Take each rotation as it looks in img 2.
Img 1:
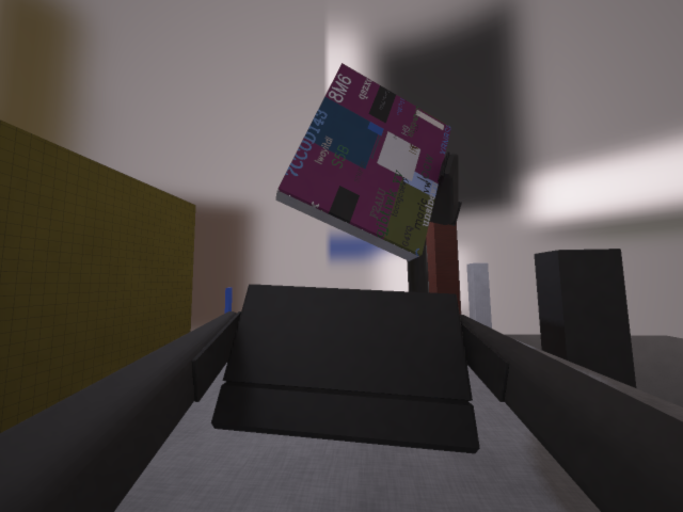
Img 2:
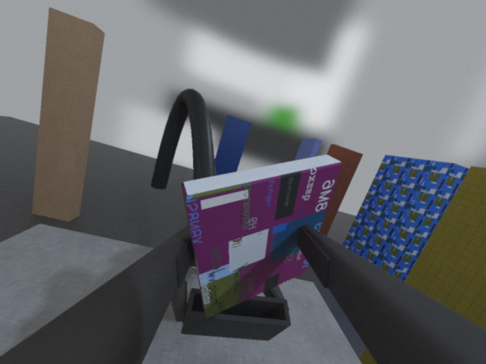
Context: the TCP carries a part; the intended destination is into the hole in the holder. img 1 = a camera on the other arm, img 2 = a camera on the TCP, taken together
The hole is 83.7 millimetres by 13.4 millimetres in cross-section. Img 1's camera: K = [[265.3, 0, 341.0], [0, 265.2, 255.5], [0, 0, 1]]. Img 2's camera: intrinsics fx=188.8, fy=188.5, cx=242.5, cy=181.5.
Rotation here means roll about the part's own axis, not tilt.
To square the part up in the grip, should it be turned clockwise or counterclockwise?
Clockwise

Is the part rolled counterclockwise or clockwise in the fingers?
Counterclockwise

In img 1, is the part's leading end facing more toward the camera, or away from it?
Toward
